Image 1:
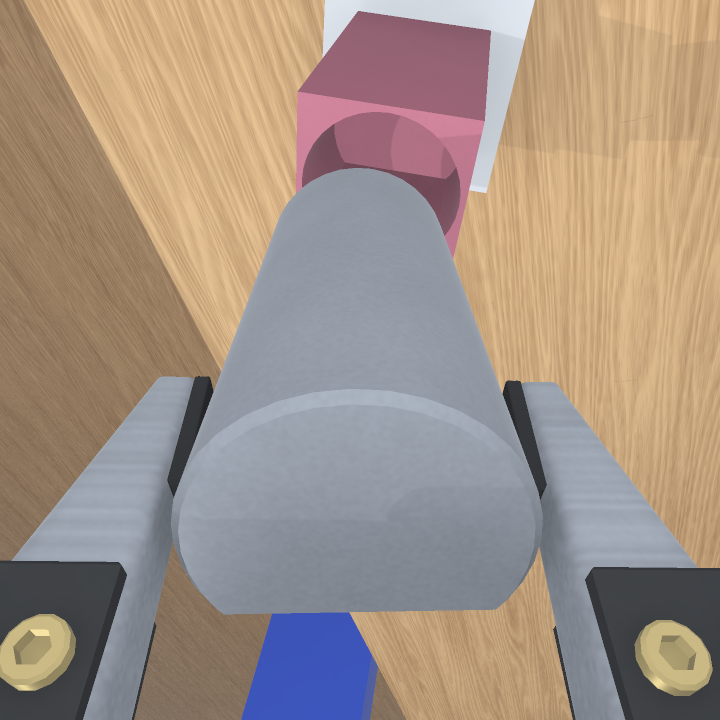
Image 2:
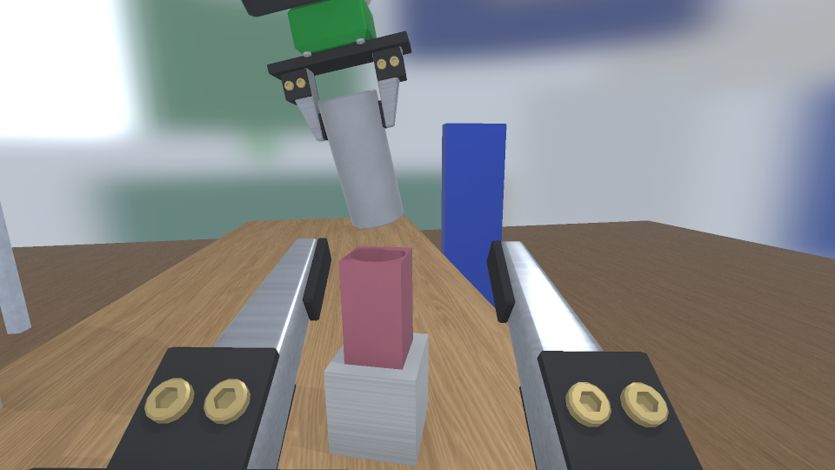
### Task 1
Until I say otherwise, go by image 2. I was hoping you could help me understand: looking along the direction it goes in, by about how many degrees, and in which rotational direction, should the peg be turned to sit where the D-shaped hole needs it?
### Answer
7° clockwise

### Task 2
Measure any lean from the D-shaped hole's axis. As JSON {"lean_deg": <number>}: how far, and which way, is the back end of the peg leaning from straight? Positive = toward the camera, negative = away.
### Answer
{"lean_deg": 10}

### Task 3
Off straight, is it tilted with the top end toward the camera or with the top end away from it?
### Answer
Top toward

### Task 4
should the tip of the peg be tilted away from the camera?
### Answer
no

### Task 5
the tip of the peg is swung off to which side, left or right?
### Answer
right

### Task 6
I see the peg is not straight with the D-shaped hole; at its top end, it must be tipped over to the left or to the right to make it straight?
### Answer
It must be tipped to the right.

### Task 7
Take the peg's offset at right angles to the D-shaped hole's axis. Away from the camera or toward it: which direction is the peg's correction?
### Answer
Toward the camera.

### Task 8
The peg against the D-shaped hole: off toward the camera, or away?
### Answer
away

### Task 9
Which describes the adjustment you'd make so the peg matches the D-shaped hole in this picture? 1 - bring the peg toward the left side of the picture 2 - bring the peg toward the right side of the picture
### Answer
1

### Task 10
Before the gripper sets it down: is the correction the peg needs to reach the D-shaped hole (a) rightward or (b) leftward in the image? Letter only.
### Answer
b
